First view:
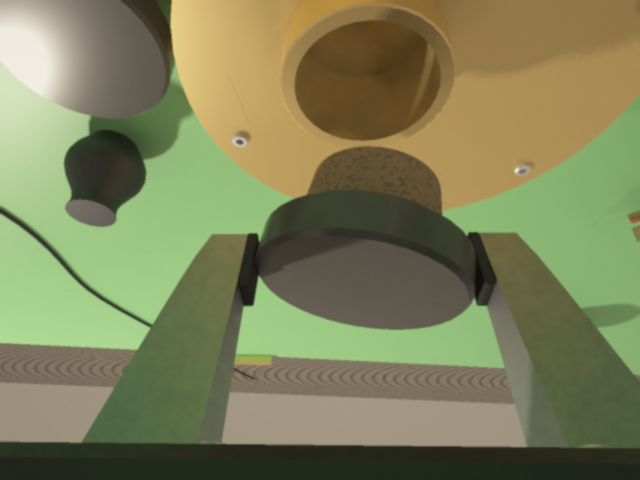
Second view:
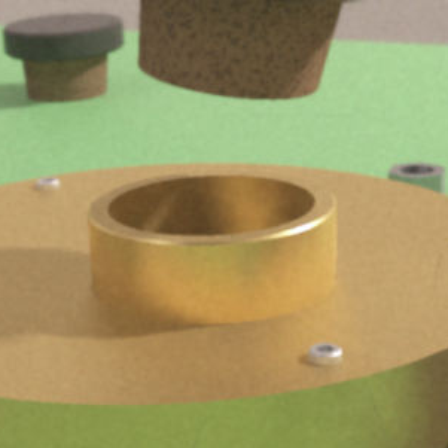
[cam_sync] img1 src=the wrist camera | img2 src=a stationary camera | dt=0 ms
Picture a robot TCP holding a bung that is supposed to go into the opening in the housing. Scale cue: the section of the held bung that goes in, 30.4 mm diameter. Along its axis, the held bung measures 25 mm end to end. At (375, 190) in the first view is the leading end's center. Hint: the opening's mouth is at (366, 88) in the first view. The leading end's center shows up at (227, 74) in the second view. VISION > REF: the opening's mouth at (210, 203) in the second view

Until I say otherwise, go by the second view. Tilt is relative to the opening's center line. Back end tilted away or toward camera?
toward
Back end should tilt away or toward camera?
away
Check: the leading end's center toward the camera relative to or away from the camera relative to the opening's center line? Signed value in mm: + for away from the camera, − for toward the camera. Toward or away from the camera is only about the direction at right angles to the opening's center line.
13.9
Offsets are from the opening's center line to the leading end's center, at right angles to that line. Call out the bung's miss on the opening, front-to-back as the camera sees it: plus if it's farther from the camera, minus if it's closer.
+13.9 mm
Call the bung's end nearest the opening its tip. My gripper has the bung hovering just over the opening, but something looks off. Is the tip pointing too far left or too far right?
Too far left.
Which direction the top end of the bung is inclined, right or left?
It is inclined to the right.
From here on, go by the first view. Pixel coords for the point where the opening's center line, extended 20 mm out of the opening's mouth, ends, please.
(371, 158)
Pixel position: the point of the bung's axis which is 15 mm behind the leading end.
(366, 248)
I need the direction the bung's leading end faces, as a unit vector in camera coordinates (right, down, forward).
[0.19, -0.85, 0.49]
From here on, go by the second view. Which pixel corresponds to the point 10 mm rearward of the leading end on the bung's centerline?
(237, 9)
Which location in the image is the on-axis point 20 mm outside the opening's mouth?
(206, 71)
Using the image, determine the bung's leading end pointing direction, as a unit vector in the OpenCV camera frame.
[-0.10, 0.89, 0.44]
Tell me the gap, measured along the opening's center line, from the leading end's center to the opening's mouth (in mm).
16.6
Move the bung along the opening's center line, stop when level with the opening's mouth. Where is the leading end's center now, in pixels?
(230, 177)
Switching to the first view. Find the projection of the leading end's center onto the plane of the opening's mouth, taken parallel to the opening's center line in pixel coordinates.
(372, 136)
